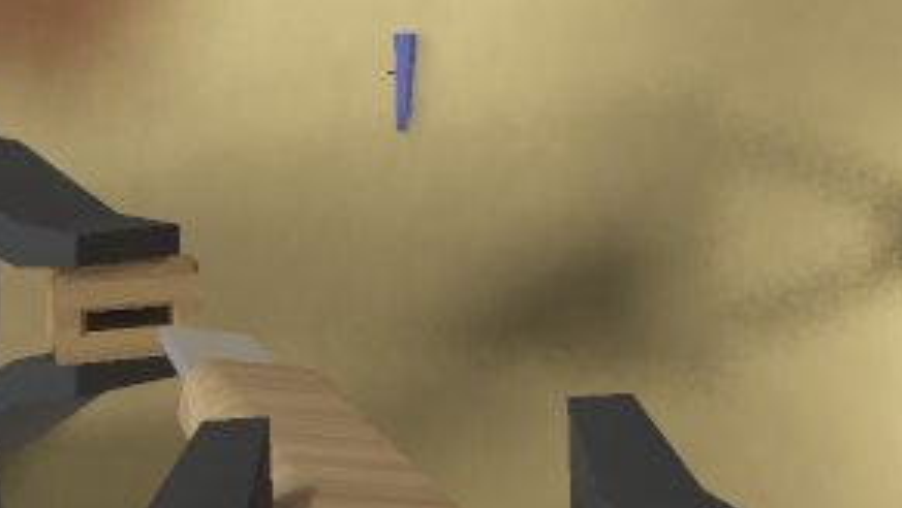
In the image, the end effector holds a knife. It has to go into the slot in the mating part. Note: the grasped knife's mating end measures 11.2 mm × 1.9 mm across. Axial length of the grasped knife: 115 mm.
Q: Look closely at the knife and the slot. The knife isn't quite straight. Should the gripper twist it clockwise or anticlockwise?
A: anticlockwise
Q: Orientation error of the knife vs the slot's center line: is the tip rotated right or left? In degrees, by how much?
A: 3.6° left
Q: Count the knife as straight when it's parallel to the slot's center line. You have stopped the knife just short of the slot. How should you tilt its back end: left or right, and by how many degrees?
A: Left, 3.6°
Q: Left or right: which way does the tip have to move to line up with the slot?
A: left
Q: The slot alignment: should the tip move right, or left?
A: left
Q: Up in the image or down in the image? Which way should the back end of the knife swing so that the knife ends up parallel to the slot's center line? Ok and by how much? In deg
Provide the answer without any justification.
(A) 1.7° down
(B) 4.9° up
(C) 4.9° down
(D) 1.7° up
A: B
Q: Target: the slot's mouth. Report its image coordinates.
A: [130, 318]
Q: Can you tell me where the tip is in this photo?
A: [201, 333]
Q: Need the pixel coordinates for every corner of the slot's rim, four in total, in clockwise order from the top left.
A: [86, 312], [173, 305], [174, 325], [86, 333]
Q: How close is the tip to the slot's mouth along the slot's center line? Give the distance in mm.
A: Unclear from nearly end-on: probably 13 to 35 mm. A side view would settle it.
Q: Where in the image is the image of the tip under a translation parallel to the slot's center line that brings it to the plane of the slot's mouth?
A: [186, 314]
